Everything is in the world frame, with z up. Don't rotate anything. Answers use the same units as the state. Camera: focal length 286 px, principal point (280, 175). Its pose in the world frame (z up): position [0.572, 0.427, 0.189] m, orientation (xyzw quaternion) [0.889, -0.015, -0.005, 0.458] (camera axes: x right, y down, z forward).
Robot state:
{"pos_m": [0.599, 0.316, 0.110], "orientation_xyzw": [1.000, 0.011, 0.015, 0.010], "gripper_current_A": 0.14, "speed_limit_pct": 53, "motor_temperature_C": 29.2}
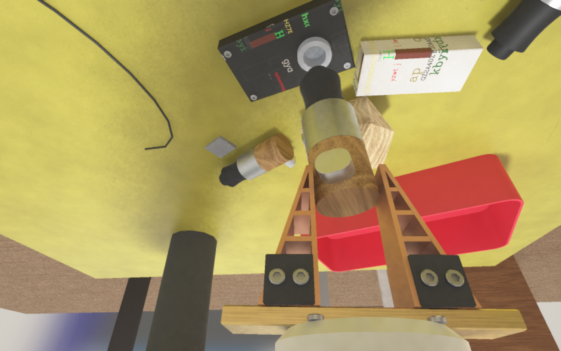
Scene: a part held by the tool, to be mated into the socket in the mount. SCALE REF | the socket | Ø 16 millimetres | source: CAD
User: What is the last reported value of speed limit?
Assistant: 53%

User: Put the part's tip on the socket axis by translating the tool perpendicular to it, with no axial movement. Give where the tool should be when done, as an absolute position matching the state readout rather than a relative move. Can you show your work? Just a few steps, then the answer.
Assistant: Now at [0.599, 0.316, 0.110]
Move by [0.001, -0.006, 0.000]
x: 0.599 + 0.001 = 0.600
y: 0.316 - 0.006 = 0.310
z: 0.110 + 0.000 = 0.110
Answer: [0.600, 0.310, 0.110]

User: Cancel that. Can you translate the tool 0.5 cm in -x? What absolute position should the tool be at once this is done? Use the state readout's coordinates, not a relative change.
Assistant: [0.594, 0.316, 0.110]
